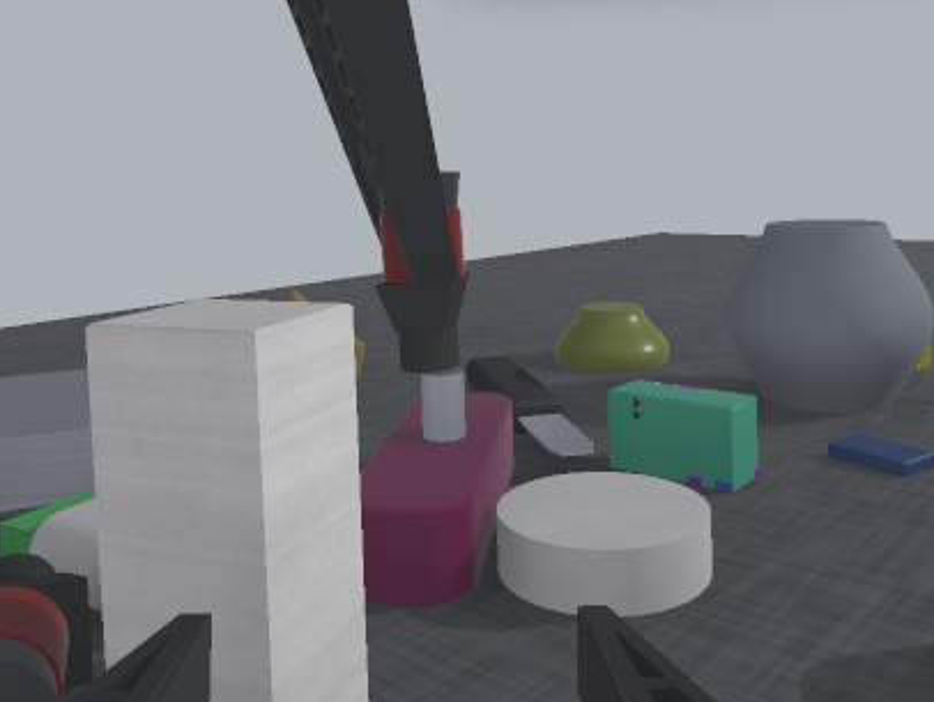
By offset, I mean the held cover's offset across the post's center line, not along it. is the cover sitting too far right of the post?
no
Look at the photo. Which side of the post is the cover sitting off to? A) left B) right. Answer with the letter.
A
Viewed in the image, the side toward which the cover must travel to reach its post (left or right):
Right
